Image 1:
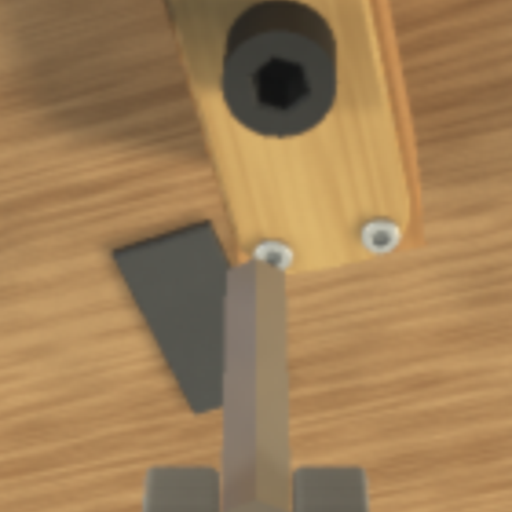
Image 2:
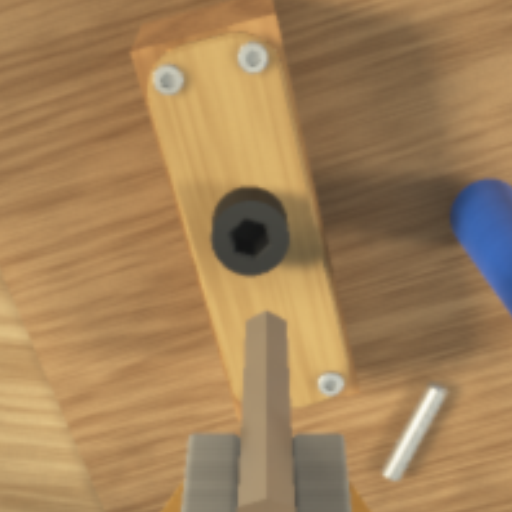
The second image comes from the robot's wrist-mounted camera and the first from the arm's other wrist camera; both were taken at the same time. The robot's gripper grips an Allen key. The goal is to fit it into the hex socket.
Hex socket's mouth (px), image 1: (279, 85)
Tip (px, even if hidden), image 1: (255, 282)
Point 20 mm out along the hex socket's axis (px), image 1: (276, 154)
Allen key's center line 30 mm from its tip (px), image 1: (255, 444)
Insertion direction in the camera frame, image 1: [0.03, -0.67, 0.74]
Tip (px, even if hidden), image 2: (266, 330)
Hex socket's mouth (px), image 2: (250, 239)
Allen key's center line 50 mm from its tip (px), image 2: (266, 470)
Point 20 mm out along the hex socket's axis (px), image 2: (252, 272)
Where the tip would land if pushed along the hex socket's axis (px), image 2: (259, 237)
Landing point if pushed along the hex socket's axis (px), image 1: (265, 88)
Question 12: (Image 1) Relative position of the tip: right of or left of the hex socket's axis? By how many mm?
Left, 2 mm
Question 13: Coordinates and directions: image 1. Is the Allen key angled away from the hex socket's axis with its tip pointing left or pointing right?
Left
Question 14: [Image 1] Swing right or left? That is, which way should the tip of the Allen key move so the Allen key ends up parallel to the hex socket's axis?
Right
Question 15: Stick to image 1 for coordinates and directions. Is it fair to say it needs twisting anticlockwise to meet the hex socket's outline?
Yes
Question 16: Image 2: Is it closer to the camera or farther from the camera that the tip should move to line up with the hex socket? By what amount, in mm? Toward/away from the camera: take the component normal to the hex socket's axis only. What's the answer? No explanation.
0 mm
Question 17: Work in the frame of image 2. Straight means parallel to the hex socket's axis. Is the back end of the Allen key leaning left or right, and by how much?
Left, 2°
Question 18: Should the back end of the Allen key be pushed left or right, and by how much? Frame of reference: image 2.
Right, 2°
